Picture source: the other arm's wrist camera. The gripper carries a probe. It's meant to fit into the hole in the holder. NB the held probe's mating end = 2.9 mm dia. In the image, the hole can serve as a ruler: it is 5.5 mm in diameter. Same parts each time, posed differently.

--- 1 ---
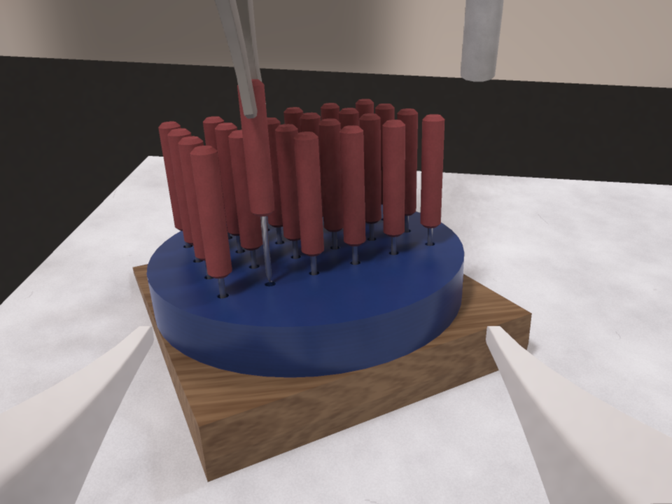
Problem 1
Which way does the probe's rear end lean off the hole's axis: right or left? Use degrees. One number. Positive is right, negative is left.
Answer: 0

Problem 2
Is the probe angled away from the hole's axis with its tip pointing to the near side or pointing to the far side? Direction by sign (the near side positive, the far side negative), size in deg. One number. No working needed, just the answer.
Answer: 0

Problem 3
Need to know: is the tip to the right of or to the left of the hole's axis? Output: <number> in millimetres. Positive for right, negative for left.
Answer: -0.2

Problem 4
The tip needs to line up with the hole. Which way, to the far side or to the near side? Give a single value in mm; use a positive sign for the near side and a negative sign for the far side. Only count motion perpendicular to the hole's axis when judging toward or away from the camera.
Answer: 0.3
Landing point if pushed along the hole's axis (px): (269, 283)

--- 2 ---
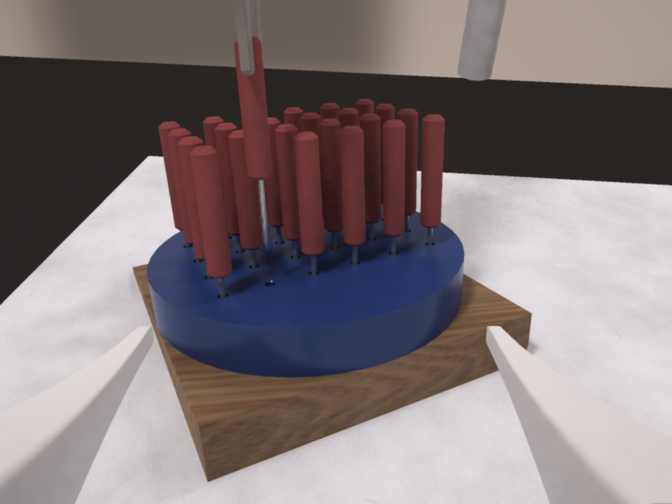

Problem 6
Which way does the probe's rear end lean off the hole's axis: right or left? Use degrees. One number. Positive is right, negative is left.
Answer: 0

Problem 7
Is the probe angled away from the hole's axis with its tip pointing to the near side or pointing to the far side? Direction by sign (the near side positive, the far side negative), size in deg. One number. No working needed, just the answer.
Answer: 0

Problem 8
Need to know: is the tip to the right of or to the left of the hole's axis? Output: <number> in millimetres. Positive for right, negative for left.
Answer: 0.2

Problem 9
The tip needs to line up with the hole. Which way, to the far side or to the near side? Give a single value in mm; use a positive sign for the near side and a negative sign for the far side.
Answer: 1.1
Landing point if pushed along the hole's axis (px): (270, 282)

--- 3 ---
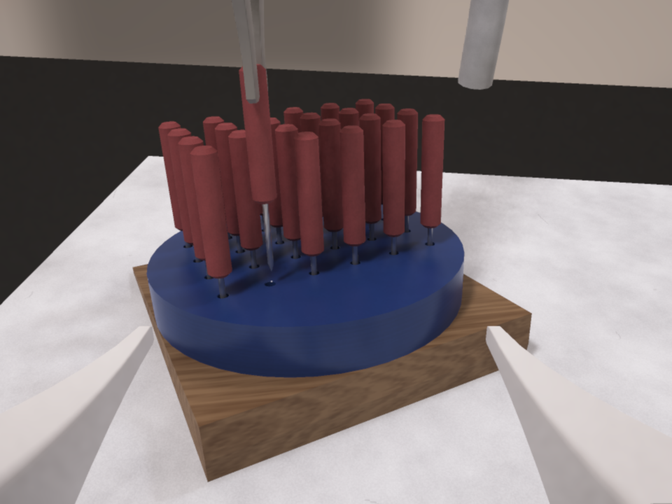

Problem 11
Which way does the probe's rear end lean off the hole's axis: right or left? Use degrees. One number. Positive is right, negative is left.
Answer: 0

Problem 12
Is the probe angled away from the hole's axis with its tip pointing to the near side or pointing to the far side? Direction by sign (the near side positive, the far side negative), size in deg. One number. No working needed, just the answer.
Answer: 0

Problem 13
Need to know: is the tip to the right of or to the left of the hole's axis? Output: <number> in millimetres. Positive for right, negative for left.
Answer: 1.2

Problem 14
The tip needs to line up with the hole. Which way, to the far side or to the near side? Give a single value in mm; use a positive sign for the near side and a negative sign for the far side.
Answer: -0.2
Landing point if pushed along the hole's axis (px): (272, 283)

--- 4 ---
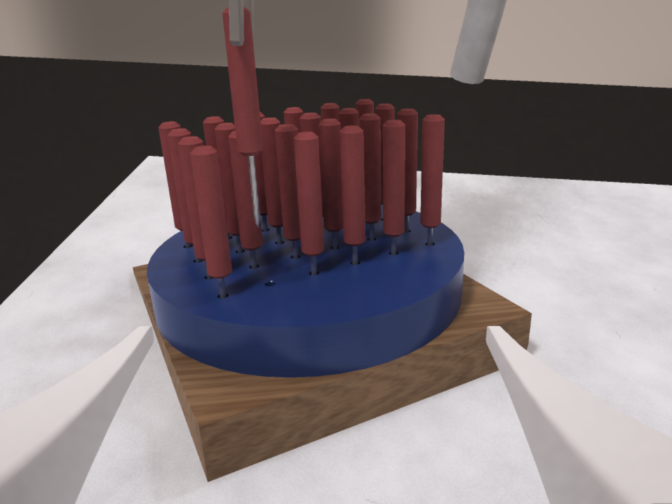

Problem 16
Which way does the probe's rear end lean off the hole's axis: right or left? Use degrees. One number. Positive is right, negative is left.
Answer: 0

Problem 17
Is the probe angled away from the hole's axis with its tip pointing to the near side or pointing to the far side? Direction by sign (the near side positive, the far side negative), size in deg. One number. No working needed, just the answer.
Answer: 0

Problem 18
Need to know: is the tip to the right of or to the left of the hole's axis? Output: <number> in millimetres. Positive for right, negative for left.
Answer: -3.1

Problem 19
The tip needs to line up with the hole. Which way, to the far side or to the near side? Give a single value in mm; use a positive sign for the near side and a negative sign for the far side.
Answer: 0.9
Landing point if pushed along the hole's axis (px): (263, 283)

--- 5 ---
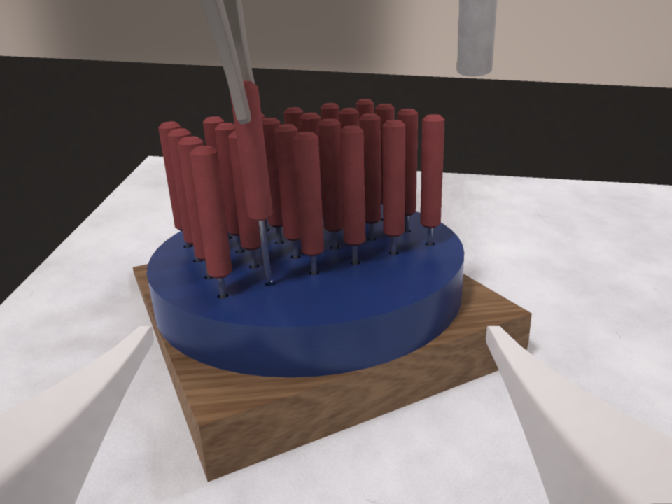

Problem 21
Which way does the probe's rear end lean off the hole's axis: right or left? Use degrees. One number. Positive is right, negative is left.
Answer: -2

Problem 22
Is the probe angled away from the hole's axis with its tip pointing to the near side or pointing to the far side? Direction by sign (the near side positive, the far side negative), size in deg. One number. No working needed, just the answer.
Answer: -8

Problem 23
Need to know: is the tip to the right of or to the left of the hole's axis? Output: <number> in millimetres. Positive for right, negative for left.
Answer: -0.5

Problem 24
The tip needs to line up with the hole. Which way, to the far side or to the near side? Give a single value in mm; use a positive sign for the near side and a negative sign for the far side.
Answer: -1.8
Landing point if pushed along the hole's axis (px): (269, 285)

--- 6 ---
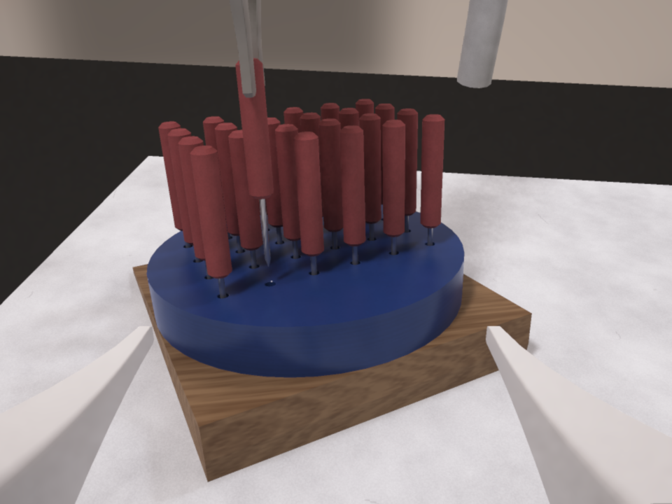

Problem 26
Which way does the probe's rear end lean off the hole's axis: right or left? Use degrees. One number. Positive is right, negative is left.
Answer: 0

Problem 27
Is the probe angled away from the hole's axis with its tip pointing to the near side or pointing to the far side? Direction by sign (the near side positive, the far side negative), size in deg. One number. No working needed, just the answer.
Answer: 0

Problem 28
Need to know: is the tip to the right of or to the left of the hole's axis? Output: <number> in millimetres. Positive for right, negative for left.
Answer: 0.0

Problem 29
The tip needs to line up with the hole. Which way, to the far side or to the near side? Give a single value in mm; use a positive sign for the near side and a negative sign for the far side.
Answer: 0.0
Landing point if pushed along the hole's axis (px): (270, 283)
